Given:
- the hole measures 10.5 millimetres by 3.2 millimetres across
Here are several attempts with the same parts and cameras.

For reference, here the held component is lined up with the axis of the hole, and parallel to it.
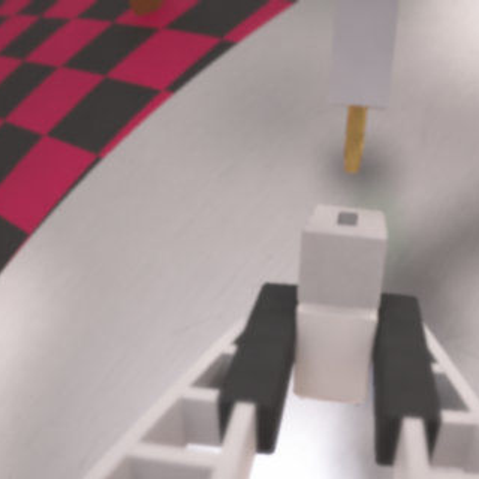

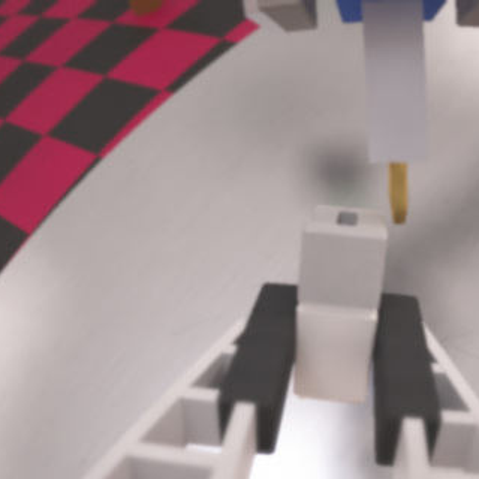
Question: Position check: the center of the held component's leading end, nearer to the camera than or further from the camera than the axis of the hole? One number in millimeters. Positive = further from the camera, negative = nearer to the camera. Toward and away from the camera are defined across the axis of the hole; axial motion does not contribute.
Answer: 2.4
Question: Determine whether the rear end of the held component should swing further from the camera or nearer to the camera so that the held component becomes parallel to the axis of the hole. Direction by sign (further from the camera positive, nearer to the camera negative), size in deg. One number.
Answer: 1.8
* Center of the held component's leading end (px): (398, 219)
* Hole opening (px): (347, 218)
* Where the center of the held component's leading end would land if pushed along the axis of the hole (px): (397, 221)

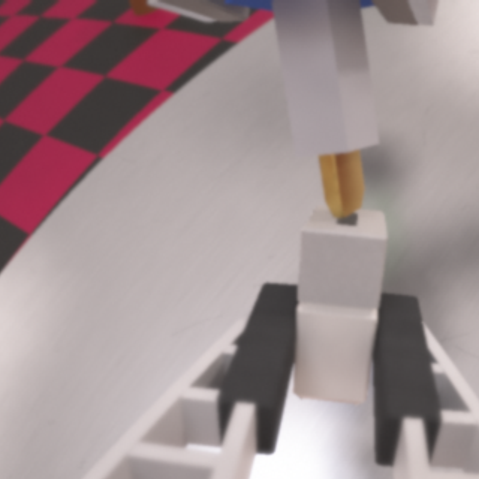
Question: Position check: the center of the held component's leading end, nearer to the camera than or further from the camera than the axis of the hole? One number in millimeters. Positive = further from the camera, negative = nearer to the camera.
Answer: -0.1
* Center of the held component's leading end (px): (348, 212)
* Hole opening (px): (347, 218)
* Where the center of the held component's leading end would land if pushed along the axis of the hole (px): (347, 218)

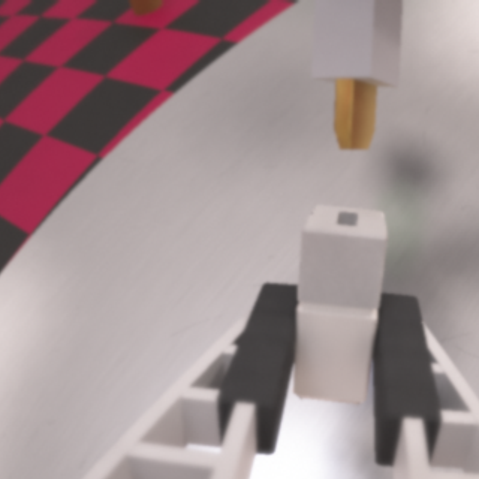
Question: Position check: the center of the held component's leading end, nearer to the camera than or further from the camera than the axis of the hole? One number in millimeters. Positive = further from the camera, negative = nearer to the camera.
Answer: -3.6
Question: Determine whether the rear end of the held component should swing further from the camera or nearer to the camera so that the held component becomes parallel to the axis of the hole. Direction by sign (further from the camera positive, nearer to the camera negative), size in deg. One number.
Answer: -1.7
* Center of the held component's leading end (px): (354, 149)
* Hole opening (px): (347, 218)
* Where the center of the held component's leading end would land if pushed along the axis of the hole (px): (347, 223)

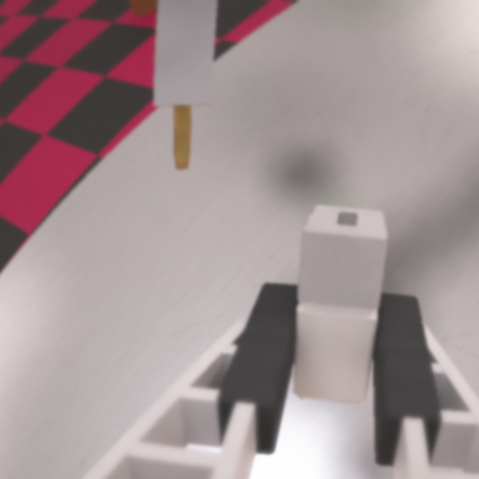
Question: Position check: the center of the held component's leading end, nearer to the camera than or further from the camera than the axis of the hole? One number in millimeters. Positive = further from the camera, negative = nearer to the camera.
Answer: 4.3
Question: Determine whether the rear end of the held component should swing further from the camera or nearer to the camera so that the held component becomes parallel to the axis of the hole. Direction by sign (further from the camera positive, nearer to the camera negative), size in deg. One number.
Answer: -0.2
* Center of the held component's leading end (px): (182, 167)
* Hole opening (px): (347, 218)
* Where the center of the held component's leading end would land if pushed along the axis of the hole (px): (182, 208)

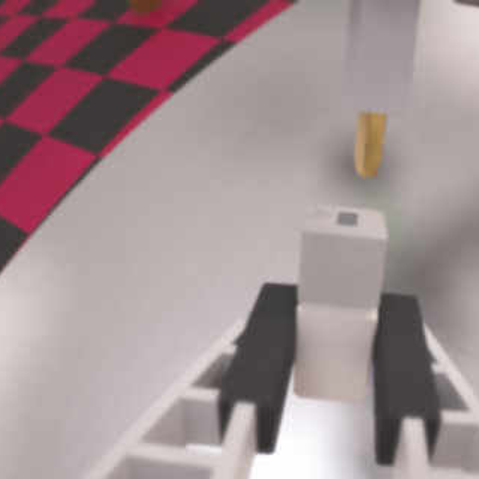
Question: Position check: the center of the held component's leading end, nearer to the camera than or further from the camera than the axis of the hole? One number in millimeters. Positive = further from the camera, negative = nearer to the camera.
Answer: 2.7
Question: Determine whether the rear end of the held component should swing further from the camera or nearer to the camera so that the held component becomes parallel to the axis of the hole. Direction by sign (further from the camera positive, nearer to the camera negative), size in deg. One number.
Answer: 0.0
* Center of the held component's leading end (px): (365, 174)
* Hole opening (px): (347, 218)
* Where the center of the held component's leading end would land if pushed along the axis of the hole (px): (361, 216)

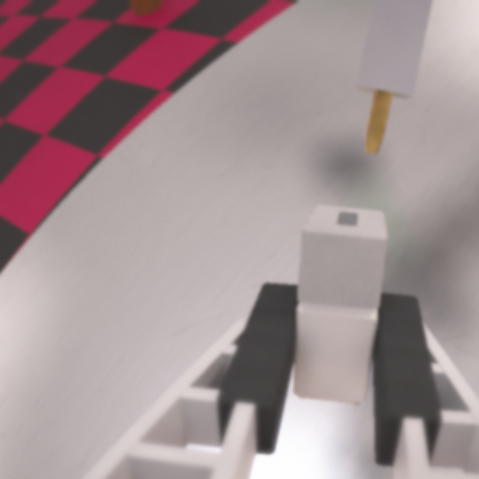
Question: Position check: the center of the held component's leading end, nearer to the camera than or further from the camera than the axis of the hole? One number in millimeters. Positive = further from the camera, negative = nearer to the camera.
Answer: 5.0
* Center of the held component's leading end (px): (371, 151)
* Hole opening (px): (347, 218)
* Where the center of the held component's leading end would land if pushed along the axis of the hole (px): (364, 214)

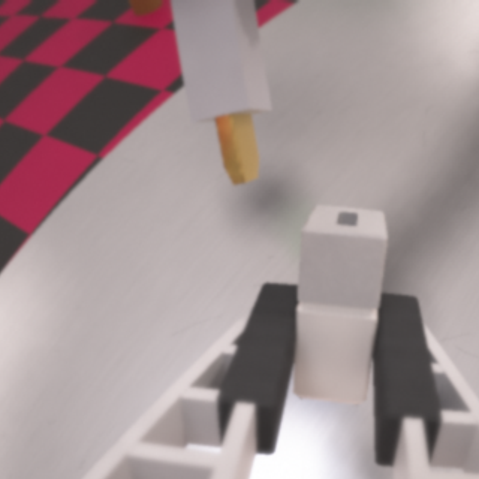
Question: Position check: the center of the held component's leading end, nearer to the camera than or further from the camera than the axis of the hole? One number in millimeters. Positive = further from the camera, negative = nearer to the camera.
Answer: -3.3
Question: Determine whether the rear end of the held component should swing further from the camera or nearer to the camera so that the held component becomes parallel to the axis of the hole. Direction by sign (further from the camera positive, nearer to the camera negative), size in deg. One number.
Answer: -3.0
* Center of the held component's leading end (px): (246, 181)
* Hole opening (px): (347, 218)
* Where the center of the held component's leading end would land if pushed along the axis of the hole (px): (244, 217)
